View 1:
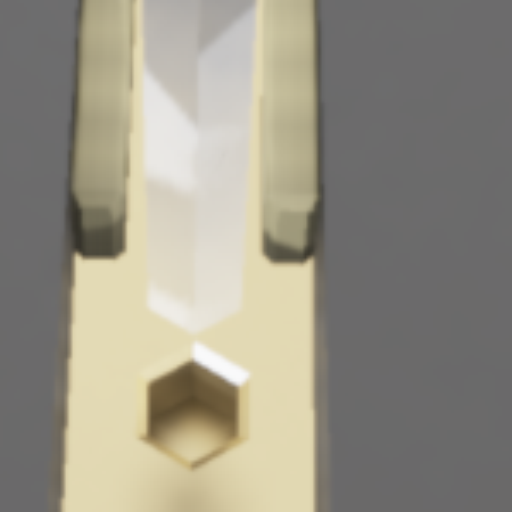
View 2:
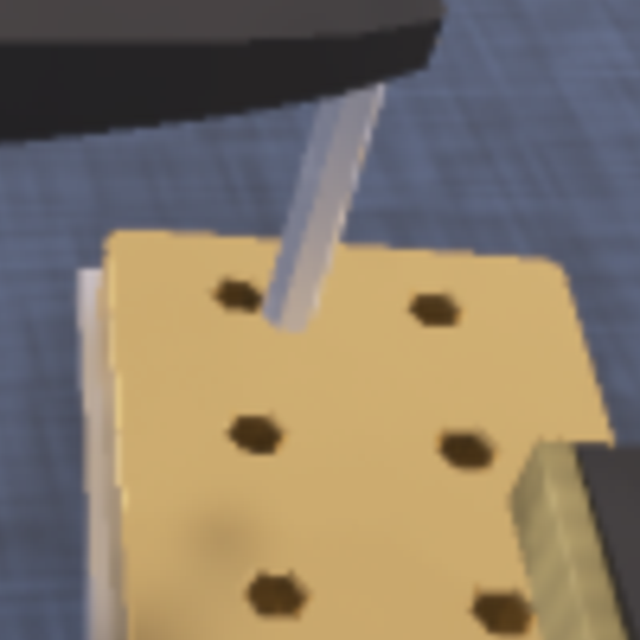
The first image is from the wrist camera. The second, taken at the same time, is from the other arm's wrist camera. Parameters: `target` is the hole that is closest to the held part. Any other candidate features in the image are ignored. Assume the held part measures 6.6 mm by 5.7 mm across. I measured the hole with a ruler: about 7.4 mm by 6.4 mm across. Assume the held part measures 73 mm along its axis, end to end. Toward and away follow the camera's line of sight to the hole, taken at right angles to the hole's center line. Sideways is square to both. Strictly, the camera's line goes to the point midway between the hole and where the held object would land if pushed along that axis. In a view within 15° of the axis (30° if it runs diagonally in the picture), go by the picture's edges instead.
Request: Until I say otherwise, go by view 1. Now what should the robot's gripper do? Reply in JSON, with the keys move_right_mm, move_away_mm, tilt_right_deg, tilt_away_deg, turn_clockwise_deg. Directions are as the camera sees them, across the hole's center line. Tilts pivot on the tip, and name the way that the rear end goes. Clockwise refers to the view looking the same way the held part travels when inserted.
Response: {"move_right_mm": 0.1, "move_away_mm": 0.2, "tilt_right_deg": 0, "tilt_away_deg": 0, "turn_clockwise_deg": 0}
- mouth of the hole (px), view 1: [192, 405]
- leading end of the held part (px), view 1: [195, 285]
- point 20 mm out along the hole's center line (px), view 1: [195, 288]
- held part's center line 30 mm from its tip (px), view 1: [198, 54]
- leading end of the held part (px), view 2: [287, 317]
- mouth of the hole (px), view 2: [255, 431]
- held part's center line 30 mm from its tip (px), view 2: [342, 128]
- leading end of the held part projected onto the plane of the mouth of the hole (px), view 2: [254, 430]
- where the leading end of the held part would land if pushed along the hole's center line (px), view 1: [192, 408]
